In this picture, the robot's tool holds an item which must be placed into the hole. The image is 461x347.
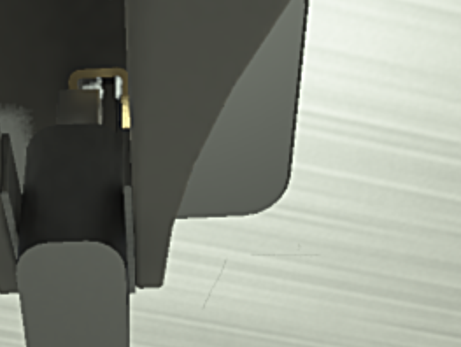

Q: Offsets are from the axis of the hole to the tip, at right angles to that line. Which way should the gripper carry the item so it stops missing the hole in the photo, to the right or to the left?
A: It should carry it to the right.
